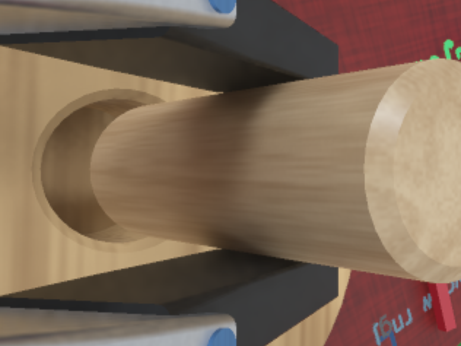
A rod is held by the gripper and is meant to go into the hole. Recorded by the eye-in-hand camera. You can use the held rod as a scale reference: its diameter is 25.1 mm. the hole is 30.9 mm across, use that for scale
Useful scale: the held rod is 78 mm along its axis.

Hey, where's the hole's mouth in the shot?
[127, 170]
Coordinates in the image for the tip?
[158, 170]
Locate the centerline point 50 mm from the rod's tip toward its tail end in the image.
[313, 170]
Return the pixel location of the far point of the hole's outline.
[198, 170]
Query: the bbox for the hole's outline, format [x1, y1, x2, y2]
[44, 98, 197, 243]
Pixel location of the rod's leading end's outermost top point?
[158, 115]
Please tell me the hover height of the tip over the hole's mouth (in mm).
19.0 mm
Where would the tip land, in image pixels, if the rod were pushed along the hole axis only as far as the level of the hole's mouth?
[119, 170]
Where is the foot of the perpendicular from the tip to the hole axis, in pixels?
[166, 170]
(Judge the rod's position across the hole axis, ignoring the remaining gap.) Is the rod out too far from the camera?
No
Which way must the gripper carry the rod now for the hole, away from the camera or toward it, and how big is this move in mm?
Away from the camera, 1.6 mm.
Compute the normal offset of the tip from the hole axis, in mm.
1.6 mm
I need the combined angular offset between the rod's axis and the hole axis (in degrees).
0 degrees
